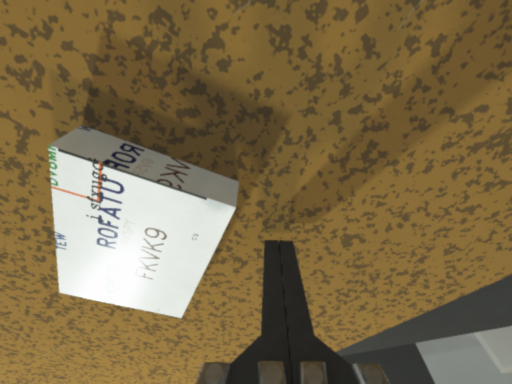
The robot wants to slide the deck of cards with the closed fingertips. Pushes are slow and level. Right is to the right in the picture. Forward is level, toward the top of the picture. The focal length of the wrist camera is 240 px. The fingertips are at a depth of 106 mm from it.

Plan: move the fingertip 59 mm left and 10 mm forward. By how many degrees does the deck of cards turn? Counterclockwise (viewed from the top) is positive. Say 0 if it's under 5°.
24

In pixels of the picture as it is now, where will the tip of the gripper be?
(137, 235)

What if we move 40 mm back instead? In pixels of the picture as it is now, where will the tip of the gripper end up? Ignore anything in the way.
(273, 301)
